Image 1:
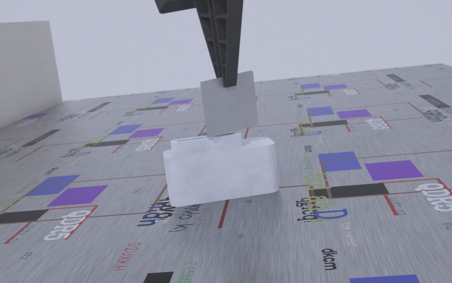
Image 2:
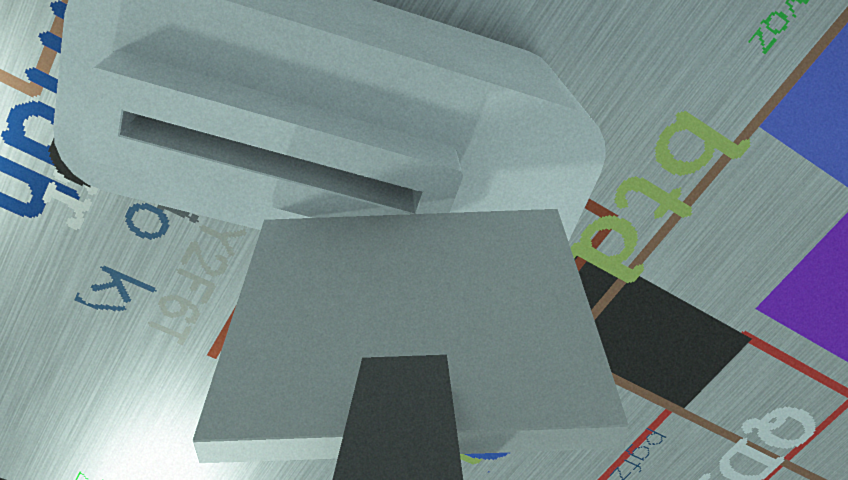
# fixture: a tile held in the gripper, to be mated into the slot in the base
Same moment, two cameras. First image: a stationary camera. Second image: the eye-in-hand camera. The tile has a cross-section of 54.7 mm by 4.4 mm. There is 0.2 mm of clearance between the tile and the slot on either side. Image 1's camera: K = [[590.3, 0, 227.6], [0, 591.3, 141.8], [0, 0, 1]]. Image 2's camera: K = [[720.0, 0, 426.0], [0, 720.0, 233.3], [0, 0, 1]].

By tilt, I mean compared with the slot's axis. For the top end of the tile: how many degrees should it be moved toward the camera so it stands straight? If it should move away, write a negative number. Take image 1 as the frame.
-6°
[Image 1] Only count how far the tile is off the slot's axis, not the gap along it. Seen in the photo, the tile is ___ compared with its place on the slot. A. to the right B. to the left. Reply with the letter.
A
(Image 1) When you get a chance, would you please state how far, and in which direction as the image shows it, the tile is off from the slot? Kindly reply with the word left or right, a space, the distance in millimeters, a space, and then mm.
right 26.9 mm
